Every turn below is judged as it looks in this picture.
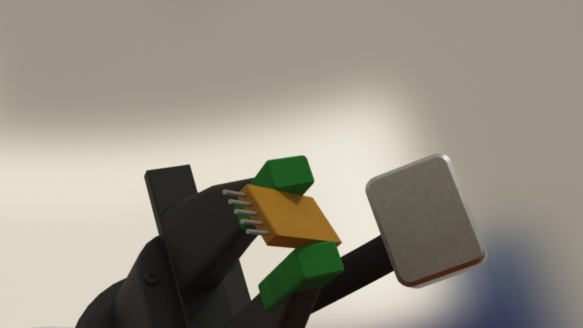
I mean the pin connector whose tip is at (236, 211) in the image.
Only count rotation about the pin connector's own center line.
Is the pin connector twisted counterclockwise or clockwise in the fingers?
counterclockwise

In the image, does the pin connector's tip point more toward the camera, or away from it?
toward

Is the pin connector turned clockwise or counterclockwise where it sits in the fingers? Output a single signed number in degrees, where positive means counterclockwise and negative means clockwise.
15
